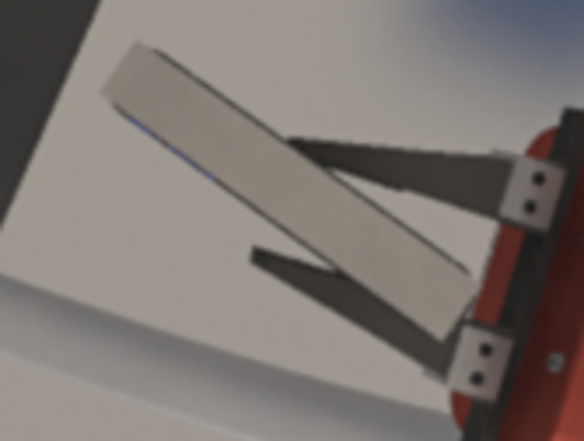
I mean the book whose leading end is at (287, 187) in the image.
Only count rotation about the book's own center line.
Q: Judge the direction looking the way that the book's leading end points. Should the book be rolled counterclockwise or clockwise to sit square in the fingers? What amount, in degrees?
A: Clockwise, 17°

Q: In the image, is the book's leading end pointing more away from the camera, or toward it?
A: Toward

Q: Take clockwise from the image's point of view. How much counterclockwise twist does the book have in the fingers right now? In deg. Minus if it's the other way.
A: -17

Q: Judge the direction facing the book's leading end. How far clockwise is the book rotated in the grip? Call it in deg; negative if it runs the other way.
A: 17
